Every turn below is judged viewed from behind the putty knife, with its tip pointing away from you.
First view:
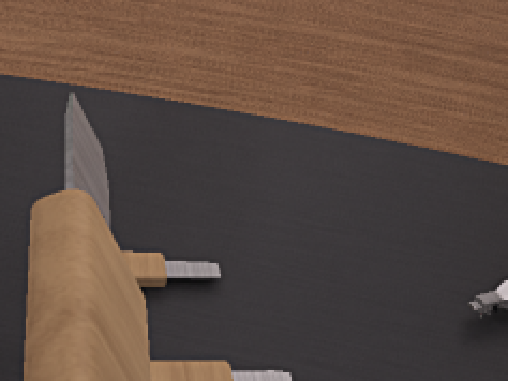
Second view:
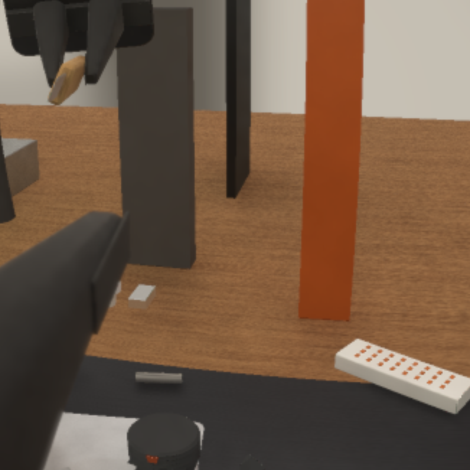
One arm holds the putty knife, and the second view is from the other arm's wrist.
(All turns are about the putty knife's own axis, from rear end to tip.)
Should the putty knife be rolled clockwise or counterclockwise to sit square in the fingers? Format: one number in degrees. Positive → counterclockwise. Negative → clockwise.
-29
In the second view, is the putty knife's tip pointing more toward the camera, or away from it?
toward
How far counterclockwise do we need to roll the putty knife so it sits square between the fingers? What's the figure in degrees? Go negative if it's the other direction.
-29
